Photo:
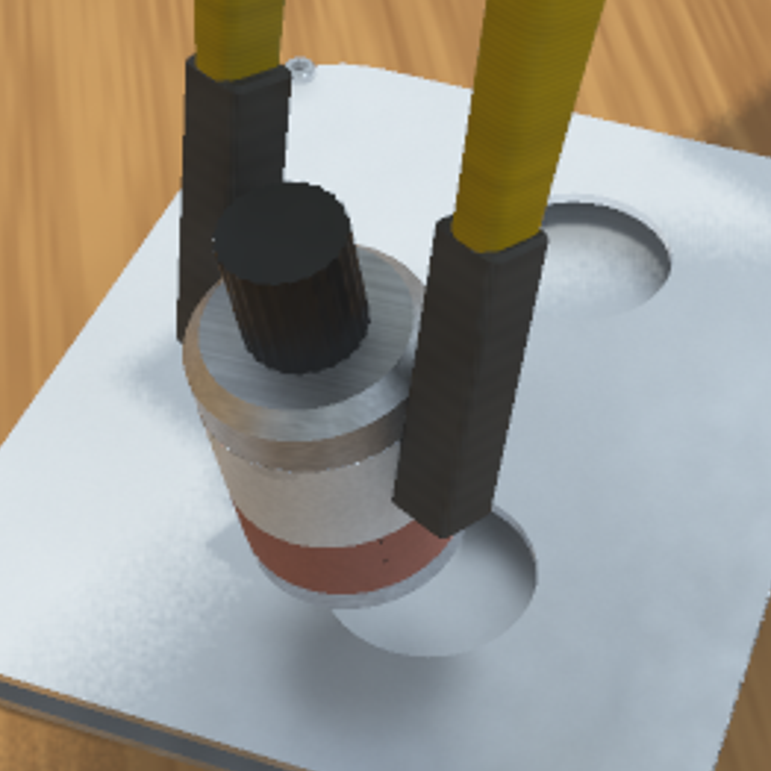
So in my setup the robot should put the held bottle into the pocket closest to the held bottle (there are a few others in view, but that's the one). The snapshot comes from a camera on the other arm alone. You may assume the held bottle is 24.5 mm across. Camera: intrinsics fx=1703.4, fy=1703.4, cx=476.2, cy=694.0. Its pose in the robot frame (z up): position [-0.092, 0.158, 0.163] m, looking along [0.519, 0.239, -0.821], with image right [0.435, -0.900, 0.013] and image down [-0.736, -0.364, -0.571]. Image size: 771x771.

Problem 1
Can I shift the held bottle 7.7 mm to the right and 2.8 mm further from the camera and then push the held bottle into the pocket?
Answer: Not yet. Tilt the held bottle's back end 6° to the right and 6° further from the camera, pivoting on its bottom. Then make that move, and guide it straight in.

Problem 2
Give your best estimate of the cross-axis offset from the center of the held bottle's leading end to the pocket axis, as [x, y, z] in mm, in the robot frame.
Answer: [6.2, -5.4, 0.0]

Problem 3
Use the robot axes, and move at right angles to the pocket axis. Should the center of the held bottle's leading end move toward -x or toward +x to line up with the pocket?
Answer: +x

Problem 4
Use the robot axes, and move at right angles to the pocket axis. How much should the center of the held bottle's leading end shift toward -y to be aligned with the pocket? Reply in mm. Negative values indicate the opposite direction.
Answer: 5.4

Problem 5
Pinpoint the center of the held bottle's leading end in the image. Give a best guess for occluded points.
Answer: (359, 524)

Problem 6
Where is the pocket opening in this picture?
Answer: (429, 569)

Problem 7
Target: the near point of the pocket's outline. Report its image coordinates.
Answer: (434, 656)

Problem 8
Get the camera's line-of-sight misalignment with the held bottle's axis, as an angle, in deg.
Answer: 36°

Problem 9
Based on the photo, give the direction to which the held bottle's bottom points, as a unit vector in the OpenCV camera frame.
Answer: [0.09, 0.48, 0.87]

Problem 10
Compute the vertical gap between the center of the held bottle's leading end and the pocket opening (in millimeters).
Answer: 11.8 mm

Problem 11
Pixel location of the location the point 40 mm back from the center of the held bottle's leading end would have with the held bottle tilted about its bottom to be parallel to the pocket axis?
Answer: (340, 239)

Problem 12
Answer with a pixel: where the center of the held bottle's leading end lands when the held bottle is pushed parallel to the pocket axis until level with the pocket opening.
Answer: (364, 590)

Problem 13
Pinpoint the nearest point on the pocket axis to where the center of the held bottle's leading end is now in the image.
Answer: (428, 502)
